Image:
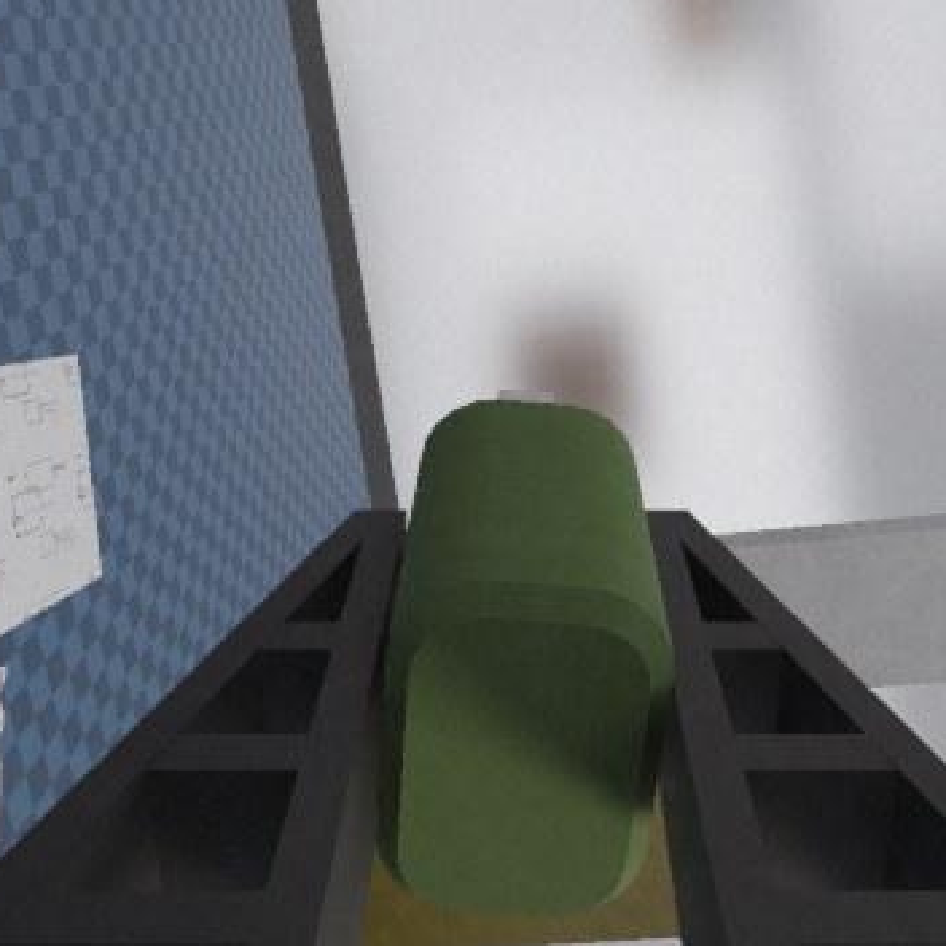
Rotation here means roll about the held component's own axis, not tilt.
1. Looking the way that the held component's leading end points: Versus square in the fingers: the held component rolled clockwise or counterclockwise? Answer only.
clockwise
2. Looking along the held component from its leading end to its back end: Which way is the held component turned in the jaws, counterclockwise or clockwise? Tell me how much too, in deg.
counterclockwise, 5°
